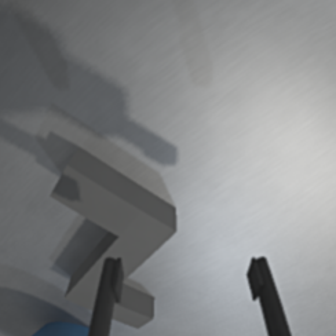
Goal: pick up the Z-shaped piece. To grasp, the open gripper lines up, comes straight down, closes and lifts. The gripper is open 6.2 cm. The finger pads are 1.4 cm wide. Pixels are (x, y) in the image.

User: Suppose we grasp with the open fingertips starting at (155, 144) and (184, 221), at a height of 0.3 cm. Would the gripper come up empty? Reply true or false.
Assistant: true
